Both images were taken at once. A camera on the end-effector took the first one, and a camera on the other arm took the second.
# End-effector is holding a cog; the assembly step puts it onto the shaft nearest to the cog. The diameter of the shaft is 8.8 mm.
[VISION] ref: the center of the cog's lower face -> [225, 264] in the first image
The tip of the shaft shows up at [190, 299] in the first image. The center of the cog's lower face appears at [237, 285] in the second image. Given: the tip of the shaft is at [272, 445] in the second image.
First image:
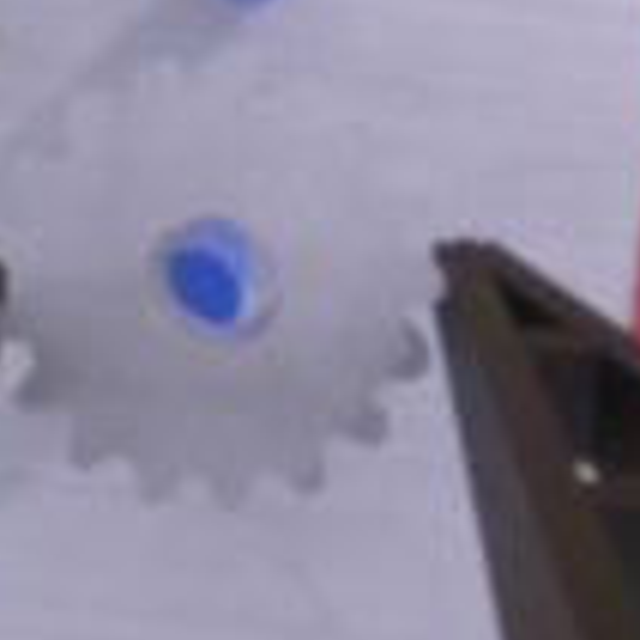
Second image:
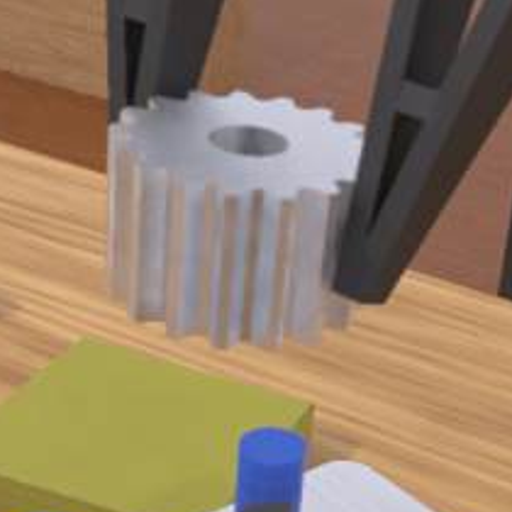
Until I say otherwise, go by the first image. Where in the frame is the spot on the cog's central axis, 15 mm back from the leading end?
[214, 280]
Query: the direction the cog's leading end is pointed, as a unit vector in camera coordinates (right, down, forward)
[0.04, 0.05, 1.00]
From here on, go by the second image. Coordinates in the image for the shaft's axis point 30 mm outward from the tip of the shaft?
[290, 236]
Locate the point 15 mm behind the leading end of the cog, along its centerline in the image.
[246, 170]
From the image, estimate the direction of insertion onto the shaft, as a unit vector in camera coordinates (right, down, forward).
[-0.13, 0.86, 0.49]
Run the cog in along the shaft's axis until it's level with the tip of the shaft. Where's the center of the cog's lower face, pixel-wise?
[227, 448]
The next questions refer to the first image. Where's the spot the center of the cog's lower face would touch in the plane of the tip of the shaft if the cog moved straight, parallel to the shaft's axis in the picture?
[230, 244]
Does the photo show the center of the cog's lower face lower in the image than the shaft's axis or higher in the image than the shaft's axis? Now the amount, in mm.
Higher, 4.8 mm
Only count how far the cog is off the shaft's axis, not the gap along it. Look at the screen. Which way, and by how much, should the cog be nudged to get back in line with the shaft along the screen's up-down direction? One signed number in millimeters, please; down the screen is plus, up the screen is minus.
+4.8 mm
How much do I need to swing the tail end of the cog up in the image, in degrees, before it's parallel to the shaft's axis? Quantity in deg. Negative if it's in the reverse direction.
0
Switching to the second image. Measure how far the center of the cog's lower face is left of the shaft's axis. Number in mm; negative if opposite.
5.8
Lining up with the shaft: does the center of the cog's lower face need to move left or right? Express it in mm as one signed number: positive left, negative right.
-5.8
